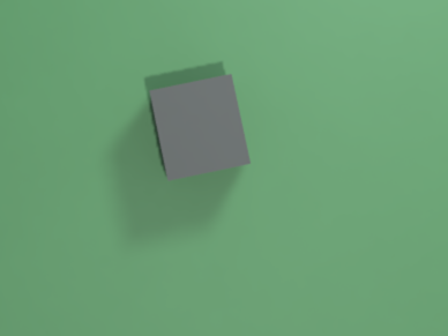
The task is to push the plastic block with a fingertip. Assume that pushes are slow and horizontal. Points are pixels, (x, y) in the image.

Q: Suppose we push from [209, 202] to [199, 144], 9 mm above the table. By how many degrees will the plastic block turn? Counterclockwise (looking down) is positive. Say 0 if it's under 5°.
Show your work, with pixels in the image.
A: In the image, it goes mostly up.
The center of mass is at [198, 128].
The push's line passes through the center of mass.
Pushing up, through the center of mass, slides it with almost no turn.
Answer: 0
